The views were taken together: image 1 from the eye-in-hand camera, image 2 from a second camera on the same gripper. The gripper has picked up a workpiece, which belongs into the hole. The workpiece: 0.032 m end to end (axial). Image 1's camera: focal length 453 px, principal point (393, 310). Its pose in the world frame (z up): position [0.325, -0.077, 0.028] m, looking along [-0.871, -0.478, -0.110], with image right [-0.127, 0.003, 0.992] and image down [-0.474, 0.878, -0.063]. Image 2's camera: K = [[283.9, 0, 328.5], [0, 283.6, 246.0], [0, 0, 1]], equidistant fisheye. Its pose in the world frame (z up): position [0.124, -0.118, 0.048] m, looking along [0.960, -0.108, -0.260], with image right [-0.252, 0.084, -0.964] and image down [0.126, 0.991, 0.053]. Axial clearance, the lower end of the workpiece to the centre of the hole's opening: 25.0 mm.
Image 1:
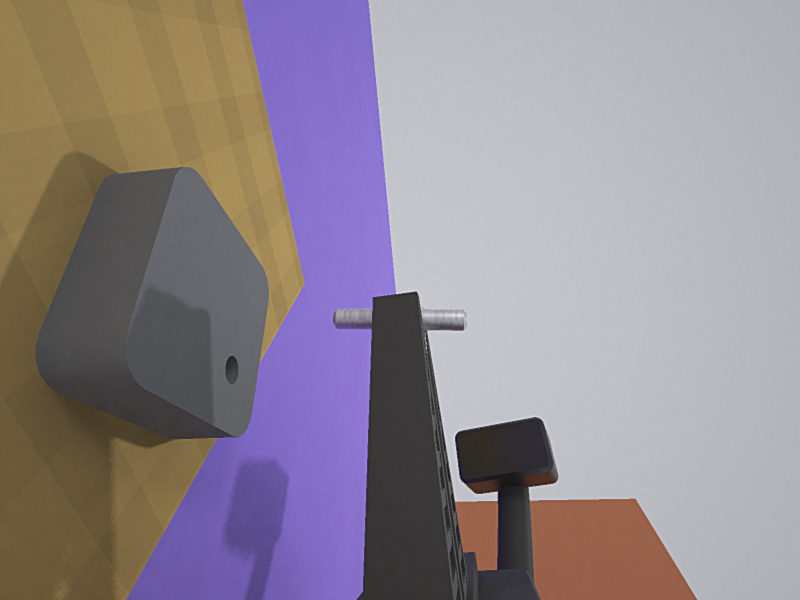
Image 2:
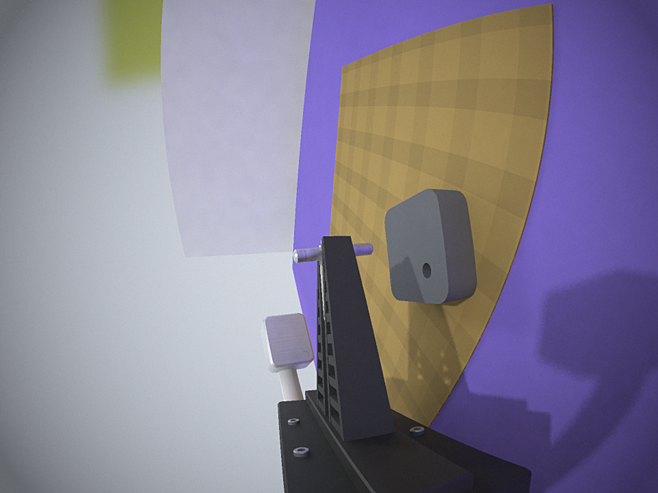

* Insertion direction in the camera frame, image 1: [-0.99, 0.06, 0.11]
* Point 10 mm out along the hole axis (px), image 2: (407, 272)
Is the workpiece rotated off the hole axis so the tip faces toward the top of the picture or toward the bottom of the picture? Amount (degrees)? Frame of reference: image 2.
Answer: 3° up
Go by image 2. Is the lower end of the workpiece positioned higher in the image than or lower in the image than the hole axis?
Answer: Higher
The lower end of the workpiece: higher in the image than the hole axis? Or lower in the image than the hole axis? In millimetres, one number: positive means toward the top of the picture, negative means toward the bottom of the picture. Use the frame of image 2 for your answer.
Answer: 11.3
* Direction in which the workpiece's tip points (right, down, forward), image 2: [0.94, -0.09, 0.33]
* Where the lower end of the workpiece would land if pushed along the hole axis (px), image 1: (237, 324)
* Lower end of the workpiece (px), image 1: (334, 318)
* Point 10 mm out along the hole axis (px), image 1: (272, 367)
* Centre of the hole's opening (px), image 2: (426, 270)
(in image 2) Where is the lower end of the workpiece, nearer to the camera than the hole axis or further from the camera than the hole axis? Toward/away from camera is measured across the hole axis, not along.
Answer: Further
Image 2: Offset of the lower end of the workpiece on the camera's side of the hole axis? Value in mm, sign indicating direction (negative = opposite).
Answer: -2.0
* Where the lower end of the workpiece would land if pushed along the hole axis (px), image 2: (422, 245)
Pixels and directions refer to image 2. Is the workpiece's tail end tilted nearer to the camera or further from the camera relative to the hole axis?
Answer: Nearer
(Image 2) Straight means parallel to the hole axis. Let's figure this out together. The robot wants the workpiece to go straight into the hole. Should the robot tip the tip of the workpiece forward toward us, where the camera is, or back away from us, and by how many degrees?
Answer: Forward toward us, 4 degrees.
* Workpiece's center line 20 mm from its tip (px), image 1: (416, 319)
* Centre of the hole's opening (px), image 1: (232, 369)
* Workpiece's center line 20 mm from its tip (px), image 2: (324, 253)
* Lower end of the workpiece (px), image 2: (371, 248)
